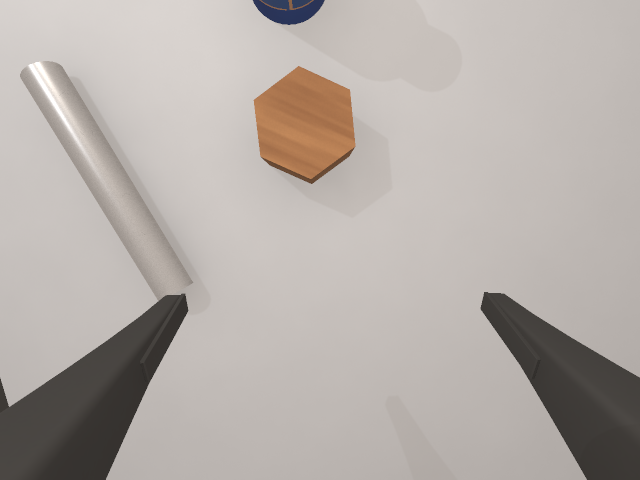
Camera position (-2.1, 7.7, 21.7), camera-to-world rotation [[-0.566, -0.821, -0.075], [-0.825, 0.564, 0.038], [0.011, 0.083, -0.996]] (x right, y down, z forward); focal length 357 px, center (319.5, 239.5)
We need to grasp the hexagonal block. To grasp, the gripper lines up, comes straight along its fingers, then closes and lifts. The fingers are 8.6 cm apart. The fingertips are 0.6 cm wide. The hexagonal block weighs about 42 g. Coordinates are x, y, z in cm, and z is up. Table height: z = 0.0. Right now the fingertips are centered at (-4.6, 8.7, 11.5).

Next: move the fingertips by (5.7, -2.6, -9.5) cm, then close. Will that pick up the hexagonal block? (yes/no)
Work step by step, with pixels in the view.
Open fingertips: (226, 146) and (385, 145)
Their height above the table: 2.0 cm
Way in: clear.
The fingers overlap it by 1.7 cm from their tips.
Width at the pads: 4.8 cm
Once gripped, the pads press on it head-on.
Weight: about 42 g
Center of mass: (305, 130)
The pads can hold that.
Answer: yes

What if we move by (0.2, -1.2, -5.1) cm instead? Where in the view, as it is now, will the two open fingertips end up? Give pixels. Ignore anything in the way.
(249, 251) and (447, 250)

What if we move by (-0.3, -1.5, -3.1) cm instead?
(253, 264) and (480, 263)

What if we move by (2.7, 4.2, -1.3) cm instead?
(46, 296) and (310, 294)
